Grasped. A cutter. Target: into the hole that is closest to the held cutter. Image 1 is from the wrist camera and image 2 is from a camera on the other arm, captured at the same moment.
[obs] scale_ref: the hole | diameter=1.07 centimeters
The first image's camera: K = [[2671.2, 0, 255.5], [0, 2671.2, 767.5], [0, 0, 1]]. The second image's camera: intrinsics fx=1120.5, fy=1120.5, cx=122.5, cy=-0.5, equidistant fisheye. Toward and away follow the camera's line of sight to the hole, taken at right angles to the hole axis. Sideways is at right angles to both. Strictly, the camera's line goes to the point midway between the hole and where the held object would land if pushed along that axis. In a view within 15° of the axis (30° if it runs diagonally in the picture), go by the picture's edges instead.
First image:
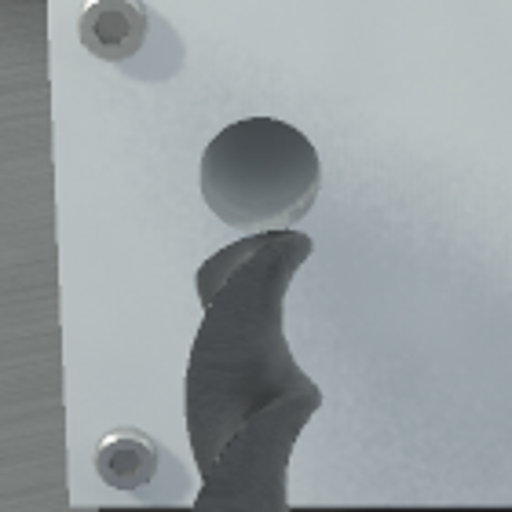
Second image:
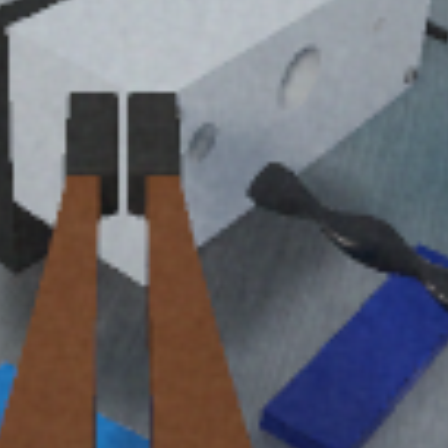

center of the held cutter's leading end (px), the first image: x=253, y=262
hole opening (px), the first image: x=260, y=176
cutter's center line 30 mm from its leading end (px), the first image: x=254, y=445
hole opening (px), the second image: x=201, y=143
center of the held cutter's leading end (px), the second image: x=260, y=178
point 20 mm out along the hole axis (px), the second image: x=271, y=181
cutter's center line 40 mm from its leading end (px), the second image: x=411, y=264
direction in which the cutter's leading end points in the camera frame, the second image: [-0.73, -0.37, 0.57]
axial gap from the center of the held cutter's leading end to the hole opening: 17 mm
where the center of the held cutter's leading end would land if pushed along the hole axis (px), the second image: x=200, y=146
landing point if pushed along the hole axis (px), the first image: x=253, y=181
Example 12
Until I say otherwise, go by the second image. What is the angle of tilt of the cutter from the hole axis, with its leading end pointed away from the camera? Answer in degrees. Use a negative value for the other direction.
-1
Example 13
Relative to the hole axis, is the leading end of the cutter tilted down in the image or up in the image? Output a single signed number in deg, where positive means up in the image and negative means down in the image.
+1
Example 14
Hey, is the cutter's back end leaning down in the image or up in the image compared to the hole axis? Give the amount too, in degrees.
down, 1 degree
